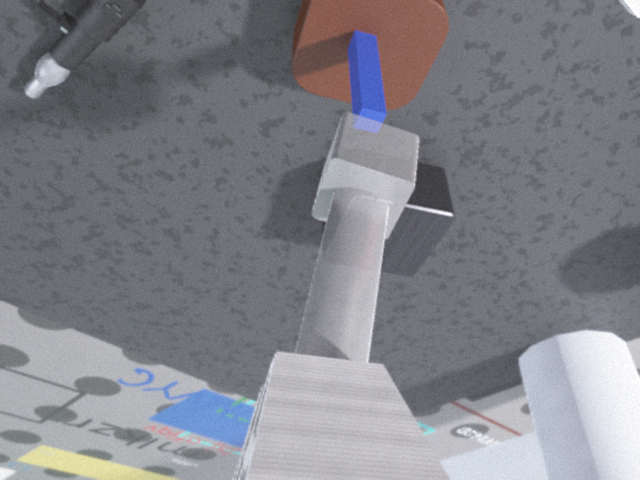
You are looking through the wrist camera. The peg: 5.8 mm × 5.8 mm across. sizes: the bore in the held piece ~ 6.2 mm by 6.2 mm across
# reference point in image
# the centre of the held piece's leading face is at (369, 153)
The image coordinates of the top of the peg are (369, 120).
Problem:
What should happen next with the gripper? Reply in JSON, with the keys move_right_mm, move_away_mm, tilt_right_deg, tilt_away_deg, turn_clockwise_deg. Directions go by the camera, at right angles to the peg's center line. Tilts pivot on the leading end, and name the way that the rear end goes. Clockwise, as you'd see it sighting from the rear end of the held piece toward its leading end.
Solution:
{"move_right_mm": 0.7, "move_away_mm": 0.0, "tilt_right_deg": 10, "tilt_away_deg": 6, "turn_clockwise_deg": 2}
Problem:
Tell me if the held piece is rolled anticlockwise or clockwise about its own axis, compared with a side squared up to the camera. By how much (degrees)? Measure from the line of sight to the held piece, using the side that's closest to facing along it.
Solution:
Clockwise, 9.9 degrees
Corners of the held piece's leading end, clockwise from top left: (344, 109), (421, 135), (393, 191), (323, 169)
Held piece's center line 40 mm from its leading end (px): (342, 299)
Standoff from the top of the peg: 10.6 mm
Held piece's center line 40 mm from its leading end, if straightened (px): (385, 313)
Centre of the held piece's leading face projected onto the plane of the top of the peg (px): (366, 121)
